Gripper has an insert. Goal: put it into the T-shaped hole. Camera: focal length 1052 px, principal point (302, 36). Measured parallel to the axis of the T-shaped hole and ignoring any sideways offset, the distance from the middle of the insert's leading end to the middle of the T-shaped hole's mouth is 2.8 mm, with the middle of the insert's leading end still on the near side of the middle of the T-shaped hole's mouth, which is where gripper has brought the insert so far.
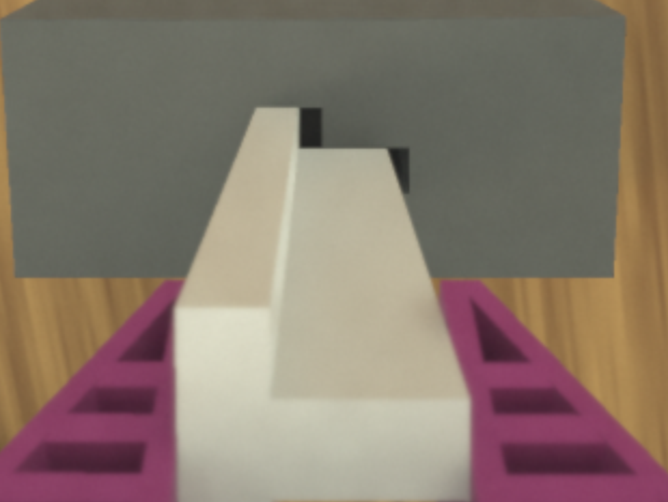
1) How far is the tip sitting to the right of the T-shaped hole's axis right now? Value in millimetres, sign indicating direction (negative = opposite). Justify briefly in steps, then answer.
Tip at (321, 171), T-shaped hole at (344, 170)
Gap along the axis ≈ 2.8 mm
Pushed straight in, it lands at (321, 166)
Its miss has a component of 22.3 px left
Scale that way ≈ 6.82 px/mm
Offset = 22.3 / 6.82 = 3.3 mm
=> -3.3
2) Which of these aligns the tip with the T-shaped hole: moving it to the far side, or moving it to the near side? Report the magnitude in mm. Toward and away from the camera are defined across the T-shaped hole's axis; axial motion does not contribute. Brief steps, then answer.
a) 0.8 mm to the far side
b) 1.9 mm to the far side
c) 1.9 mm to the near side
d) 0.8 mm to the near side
Tip at (321, 171), T-shaped hole at (344, 170)
Gap along the axis ≈ 2.8 mm
Pushed straight in, it lands at (321, 166)
Its miss has a component of 5.4 px to the near side
Scale that way ≈ 6.55 px/mm
Offset = 5.4 / 6.55 = 0.8 mm
=> a
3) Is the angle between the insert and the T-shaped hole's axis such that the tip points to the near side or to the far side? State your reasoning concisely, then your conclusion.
If it were straight, the insert would be seen about 18° from end-on
It's seen about 12° from end-on
Its tail end leans 18 - 12 = 6° to the near side, so its tip points to the far side
=> Far side
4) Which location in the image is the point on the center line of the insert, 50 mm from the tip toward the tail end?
(322, 281)
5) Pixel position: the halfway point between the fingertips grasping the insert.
(322, 341)
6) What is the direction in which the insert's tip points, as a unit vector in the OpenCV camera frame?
[0.02, -0.08, 1.00]
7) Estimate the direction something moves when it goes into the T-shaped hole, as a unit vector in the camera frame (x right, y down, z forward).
[0.02, -0.18, 0.98]
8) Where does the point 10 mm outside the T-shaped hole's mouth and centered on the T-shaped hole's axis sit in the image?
(345, 192)
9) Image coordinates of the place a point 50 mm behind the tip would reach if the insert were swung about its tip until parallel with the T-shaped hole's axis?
(322, 328)
